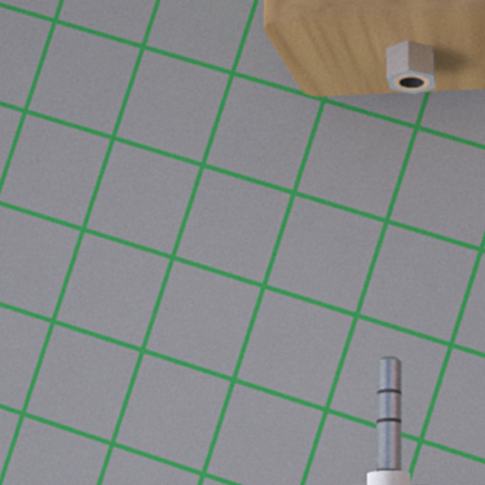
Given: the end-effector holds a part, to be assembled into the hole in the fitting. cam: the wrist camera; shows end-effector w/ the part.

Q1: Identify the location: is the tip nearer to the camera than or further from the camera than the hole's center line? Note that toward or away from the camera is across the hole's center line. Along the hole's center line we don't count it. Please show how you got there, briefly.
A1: Tip at [389, 358], hole at [411, 82]
Gap along the axis ≈ 74.2 mm
Pushed straight in, it lands at [384, 79]
Its miss has a component of 2.4 px nearer to the camera
Scale that way ≈ 1.71 px/mm
Offset = 2.4 / 1.71 = 1.4 mm
So: nearer

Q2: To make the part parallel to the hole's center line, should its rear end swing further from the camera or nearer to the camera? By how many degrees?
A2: further, 16 deg
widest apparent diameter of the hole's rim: 25 px
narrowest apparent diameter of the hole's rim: 12 px
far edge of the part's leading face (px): [389, 361]
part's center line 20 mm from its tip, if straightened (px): [390, 435]
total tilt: 16 deg
